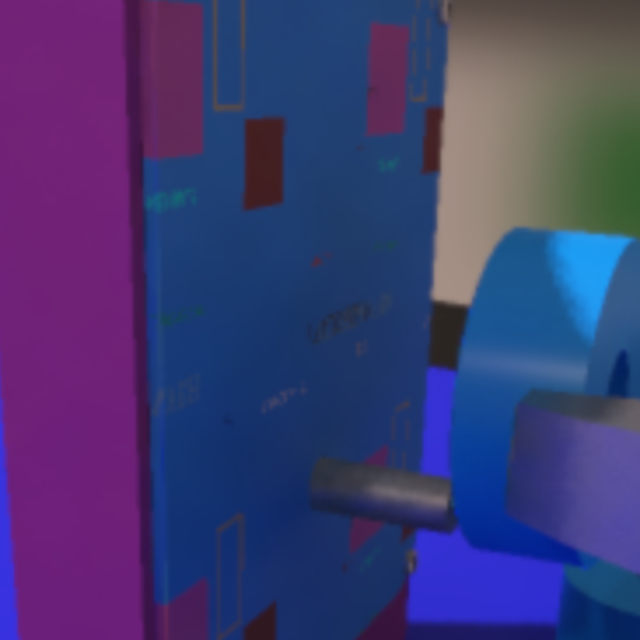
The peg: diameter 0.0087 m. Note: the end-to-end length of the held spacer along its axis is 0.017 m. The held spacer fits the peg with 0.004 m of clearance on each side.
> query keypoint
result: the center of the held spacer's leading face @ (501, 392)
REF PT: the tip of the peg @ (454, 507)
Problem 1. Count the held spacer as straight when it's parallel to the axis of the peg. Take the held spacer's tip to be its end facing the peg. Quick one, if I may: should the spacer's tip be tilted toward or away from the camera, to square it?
Toward
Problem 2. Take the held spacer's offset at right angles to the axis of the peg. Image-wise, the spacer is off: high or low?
High
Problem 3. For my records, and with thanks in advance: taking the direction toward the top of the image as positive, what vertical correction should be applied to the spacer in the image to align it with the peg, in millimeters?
-18.3 mm
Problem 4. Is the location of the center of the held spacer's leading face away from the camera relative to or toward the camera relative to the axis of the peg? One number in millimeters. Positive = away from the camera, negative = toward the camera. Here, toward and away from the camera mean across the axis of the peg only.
-3.0
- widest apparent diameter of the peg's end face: 56 px
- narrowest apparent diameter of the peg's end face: 15 px
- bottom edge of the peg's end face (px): (450, 534)
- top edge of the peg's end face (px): (459, 479)
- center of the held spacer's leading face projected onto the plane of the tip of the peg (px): (468, 387)
